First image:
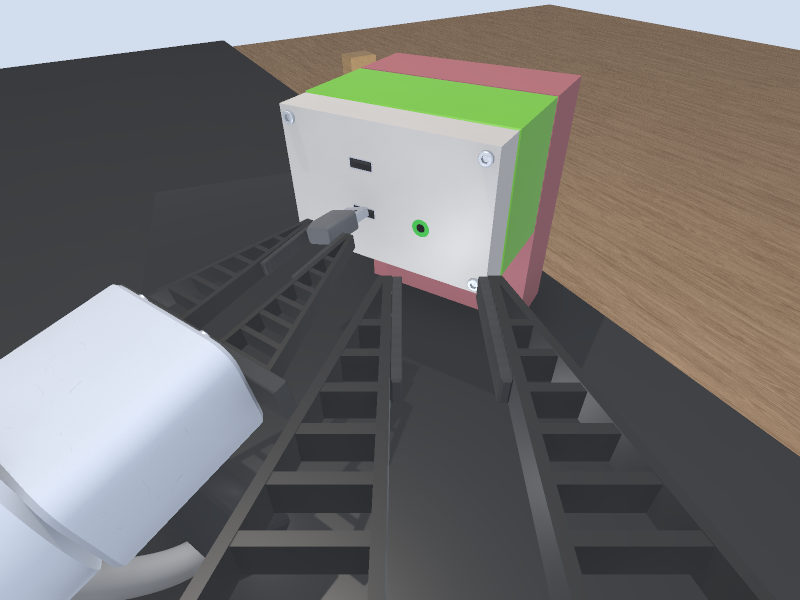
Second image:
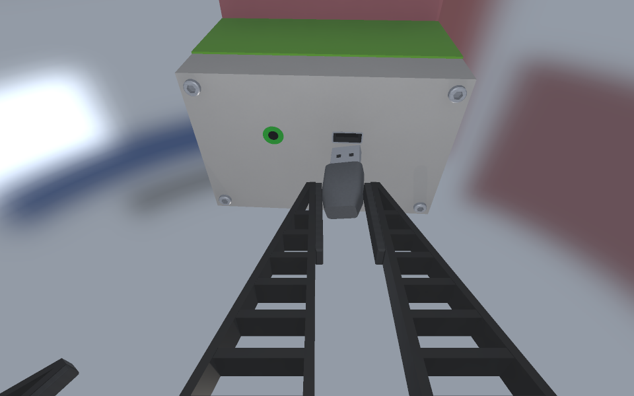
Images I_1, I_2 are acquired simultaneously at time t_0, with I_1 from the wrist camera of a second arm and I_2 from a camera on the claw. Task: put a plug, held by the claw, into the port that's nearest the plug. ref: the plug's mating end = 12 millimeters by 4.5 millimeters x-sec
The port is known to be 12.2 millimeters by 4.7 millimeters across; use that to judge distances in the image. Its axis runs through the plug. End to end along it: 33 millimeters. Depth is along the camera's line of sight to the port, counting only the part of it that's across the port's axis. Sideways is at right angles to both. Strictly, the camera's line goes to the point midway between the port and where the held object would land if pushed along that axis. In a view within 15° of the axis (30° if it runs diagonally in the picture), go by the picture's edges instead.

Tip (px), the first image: (358, 211)
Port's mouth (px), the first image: (364, 211)
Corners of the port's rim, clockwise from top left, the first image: (353, 204), (374, 210), (374, 219), (354, 213)
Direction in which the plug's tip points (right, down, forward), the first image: [0.46, -0.46, 0.76]
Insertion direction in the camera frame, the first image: [0.52, -0.55, 0.66]
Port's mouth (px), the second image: (347, 137)
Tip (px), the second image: (346, 149)
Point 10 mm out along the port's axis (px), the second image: (347, 151)
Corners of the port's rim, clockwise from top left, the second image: (333, 132), (362, 133), (361, 142), (333, 141)
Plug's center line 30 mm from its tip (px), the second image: (341, 205)
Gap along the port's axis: 5.0 mm
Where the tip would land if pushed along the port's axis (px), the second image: (346, 143)
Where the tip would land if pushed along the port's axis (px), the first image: (363, 207)
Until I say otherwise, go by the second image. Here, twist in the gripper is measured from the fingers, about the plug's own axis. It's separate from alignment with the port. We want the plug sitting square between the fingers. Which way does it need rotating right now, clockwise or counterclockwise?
It needs rotating clockwise, by 15°.
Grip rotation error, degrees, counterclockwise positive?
+15°
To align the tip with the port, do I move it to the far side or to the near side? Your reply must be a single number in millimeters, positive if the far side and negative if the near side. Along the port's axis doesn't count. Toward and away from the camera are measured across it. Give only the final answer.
-2.7
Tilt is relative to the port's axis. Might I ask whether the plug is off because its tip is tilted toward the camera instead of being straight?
Yes
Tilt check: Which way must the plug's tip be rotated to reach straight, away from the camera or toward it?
The tip must be rotated 7° away from the camera.
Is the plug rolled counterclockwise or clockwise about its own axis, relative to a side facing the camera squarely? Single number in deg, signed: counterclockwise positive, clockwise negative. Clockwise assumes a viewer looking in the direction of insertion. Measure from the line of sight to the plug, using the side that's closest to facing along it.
14
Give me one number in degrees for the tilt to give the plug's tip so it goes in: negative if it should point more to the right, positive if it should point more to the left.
+4°
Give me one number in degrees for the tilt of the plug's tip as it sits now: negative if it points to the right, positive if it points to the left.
-4°
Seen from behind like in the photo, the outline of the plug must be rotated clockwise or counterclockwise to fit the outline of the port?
clockwise
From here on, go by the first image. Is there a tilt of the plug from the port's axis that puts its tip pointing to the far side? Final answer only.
Yes
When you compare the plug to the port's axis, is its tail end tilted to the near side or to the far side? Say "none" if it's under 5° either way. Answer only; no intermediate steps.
Near side
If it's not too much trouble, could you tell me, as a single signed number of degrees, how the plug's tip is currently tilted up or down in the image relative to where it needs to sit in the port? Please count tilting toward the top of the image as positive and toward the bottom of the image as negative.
-3°
